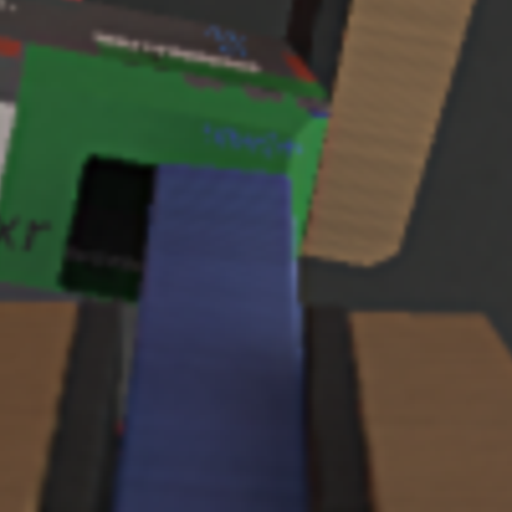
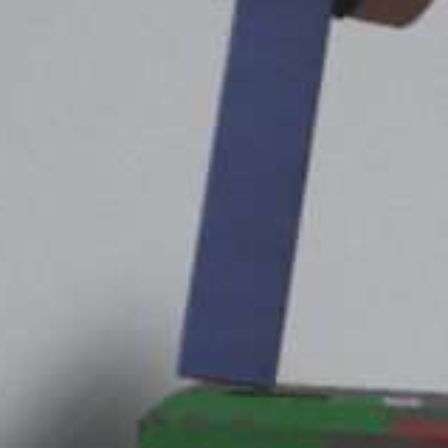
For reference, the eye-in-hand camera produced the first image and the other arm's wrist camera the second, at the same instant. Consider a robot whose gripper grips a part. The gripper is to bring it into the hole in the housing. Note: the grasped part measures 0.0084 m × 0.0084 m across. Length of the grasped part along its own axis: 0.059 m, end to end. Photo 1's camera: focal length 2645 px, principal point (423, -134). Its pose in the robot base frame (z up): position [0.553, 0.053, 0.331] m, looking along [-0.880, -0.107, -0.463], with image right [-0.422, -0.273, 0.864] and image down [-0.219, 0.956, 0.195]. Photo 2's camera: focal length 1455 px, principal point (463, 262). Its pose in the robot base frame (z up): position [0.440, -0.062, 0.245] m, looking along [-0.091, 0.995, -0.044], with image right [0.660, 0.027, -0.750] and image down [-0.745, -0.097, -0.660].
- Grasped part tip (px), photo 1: (217, 232)
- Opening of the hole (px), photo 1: (140, 233)
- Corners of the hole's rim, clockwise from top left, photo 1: (85, 153), (222, 178), (193, 313), (56, 289)
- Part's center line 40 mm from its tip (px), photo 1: (207, 467)
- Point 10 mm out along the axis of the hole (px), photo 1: (149, 270)
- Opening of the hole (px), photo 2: (278, 394)
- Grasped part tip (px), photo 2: (224, 382)
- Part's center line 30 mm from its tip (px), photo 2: (276, 46)
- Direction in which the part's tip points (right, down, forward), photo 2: [-0.14, 0.98, -0.13]
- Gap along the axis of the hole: 0.8 mm
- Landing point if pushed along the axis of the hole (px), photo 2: (223, 392)
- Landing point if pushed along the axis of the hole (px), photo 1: (216, 229)

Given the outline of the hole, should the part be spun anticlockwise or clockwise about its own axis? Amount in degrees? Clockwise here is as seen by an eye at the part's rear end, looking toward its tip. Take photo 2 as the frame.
Clockwise, 6.0°

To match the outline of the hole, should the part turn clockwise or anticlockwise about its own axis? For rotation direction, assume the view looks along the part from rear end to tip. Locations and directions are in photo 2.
Clockwise

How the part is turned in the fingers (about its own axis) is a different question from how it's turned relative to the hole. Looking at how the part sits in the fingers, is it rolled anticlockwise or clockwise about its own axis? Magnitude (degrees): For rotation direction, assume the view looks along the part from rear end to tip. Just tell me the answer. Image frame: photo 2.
Clockwise, 3.8°

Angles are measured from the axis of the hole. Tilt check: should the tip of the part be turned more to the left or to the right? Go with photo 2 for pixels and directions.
right

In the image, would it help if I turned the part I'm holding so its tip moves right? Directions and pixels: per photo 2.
Yes

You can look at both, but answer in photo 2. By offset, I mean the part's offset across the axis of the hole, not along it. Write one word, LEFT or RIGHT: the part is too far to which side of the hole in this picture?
LEFT

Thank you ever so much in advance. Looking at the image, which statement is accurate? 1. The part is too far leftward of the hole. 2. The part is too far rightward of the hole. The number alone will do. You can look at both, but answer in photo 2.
1

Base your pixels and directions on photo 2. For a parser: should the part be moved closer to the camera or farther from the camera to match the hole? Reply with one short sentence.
It should be moved farther from the camera.

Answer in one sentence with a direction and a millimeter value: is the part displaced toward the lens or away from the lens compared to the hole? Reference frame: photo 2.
It is displaced 0.8 mm toward the lens.

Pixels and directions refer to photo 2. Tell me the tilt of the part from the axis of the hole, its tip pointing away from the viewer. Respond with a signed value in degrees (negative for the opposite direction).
-4.2
